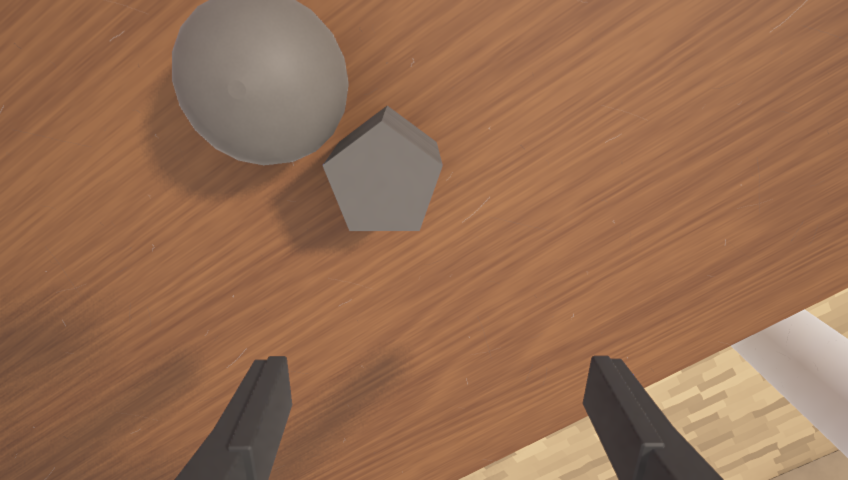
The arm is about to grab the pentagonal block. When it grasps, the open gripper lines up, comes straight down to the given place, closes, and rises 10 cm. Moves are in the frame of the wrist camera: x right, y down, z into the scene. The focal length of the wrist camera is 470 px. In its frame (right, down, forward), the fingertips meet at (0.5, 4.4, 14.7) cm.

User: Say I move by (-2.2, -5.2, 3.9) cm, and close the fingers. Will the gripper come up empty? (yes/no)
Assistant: no

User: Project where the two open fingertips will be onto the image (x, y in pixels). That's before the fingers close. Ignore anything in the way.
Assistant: (262, 219) and (498, 221)
